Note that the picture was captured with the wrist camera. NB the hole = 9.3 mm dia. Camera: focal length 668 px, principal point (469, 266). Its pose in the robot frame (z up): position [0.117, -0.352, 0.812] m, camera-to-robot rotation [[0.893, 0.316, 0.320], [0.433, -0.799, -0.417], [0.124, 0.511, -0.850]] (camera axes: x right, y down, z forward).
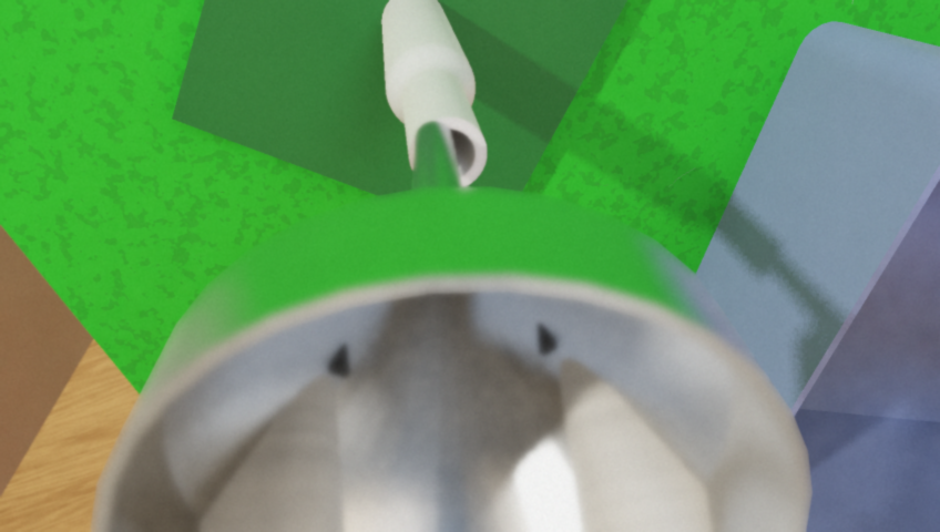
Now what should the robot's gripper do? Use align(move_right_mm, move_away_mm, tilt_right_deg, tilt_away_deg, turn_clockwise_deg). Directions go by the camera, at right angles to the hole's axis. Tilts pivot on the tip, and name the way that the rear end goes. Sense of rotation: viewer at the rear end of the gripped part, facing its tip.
align(1.7, 3.5, 3, 0, 0)
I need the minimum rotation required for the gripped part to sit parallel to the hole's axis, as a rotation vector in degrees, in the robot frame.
[-1, 3, 0]
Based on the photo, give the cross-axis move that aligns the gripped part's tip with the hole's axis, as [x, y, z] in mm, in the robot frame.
[3.5, -1.7, 0.0]
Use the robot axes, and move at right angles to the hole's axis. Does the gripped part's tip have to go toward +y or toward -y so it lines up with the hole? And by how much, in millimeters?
-y, 1.7 mm
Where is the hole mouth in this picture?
(448, 155)
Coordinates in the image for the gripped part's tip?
(433, 139)
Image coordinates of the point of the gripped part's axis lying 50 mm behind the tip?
(446, 315)
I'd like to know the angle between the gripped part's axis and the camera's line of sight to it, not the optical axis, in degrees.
20.4°
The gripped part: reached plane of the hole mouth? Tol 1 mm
Yes
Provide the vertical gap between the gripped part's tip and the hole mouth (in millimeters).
0.3 mm
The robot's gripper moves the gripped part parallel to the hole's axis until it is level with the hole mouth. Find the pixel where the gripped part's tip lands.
(433, 138)
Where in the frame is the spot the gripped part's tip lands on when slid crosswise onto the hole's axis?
(448, 155)
